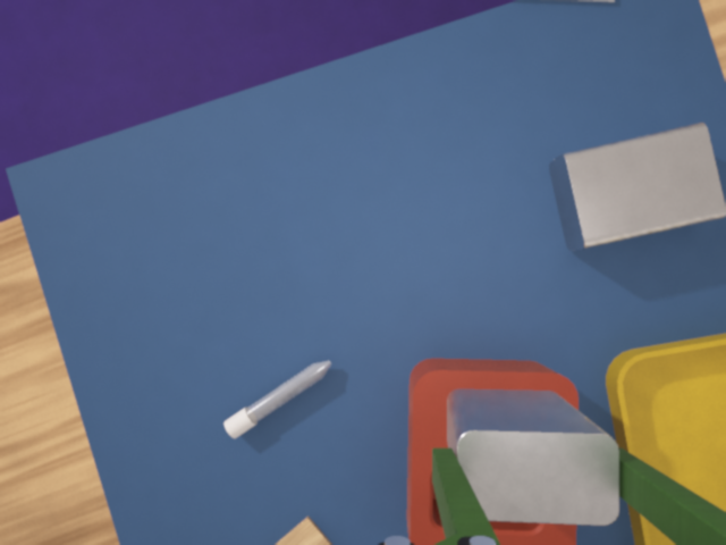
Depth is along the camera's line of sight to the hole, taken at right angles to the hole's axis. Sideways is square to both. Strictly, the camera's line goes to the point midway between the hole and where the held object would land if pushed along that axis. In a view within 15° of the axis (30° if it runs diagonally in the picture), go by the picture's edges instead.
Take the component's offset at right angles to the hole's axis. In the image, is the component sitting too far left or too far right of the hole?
Right

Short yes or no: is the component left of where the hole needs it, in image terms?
No

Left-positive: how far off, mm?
-21 mm

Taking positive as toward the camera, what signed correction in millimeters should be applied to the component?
-30 mm

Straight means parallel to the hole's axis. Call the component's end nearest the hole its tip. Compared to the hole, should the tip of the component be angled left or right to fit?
Left.

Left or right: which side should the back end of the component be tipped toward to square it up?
Right

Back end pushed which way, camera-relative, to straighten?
Away from the camera.
